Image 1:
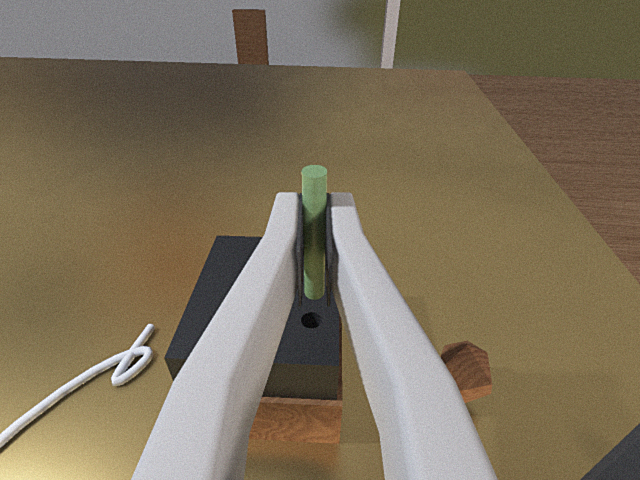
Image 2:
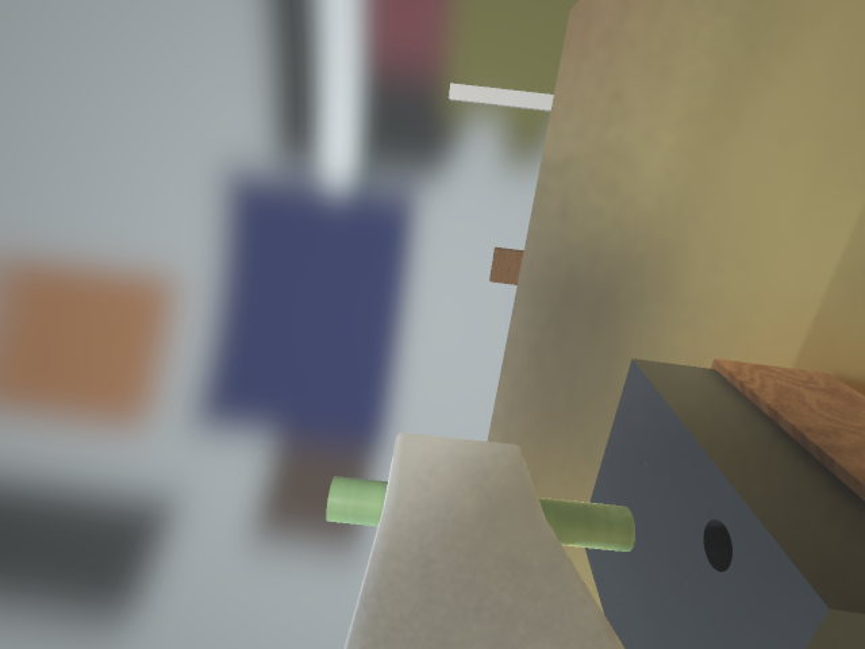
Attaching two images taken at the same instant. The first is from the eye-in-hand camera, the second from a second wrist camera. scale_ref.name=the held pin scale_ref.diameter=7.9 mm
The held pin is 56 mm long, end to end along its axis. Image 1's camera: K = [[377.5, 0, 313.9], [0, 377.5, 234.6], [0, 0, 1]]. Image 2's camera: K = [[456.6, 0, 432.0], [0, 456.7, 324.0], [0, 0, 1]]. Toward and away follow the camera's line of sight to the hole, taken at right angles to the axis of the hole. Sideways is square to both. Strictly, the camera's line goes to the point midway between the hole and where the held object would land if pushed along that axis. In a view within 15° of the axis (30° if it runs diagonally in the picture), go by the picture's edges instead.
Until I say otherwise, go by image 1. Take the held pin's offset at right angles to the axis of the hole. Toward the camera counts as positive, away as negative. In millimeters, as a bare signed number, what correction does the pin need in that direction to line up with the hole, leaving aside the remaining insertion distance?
-0.7
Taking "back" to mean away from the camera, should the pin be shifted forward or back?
back
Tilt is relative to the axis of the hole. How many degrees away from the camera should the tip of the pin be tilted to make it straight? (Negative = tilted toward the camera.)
-3°
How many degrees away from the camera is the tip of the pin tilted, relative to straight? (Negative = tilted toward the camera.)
3°
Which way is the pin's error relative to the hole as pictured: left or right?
Right
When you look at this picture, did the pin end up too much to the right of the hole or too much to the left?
right
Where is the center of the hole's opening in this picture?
x=311, y=320
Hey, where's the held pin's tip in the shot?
x=314, y=292
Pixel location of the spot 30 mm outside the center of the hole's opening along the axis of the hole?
x=311, y=268
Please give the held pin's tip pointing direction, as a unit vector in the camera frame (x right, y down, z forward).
[0.00, 0.77, 0.64]
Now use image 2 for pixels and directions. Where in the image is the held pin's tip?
x=625, y=528
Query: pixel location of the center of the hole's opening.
x=717, y=544
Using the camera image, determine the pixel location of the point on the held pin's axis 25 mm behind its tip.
x=494, y=515
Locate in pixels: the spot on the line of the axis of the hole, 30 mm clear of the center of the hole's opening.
x=559, y=522
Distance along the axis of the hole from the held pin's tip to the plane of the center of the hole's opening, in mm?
18.0 mm
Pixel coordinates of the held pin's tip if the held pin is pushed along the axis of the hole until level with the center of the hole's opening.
x=721, y=542
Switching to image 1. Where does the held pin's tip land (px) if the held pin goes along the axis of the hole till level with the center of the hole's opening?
x=314, y=321
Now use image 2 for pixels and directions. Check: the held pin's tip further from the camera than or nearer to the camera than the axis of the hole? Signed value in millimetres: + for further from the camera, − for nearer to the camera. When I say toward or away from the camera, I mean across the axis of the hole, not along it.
-1.4
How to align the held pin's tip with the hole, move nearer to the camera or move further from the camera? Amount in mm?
1.4 mm further
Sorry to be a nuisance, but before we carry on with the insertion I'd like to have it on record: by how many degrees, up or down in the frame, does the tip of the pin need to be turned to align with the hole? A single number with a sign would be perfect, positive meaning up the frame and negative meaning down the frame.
-2°
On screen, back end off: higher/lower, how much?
Lower, 2°
